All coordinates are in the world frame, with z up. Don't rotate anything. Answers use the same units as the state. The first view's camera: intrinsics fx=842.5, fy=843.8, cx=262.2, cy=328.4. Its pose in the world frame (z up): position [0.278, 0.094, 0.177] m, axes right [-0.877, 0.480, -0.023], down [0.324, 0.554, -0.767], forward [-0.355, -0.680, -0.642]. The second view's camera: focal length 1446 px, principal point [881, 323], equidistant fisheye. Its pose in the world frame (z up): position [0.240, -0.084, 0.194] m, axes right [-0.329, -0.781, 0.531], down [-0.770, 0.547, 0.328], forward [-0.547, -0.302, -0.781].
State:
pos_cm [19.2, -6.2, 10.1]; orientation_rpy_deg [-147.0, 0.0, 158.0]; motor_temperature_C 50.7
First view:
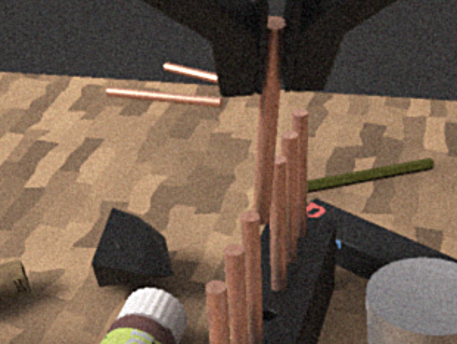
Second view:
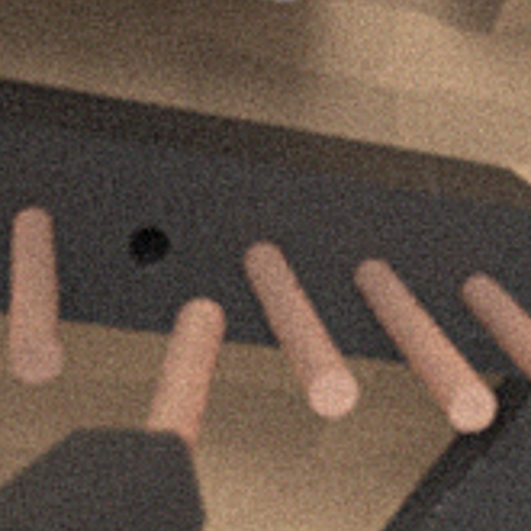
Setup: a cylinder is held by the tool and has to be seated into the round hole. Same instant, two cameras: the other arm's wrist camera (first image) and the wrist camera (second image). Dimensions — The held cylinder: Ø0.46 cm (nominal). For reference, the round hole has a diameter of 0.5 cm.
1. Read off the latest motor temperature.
50.7 C

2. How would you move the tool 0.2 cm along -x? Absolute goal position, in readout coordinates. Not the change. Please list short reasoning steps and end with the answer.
Now at [19.2, -6.2, 10.1]
Move by [-0.2, 0.0, 0.0]
x: 19.2 - 0.2 = 19.0
y: -6.2 + 0.0 = -6.2
z: 10.1 + 0.0 = 10.1
Answer: [19.0, -6.2, 10.1]

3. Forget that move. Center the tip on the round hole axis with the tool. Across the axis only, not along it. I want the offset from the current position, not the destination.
[0.0, 0.3, 0.0]
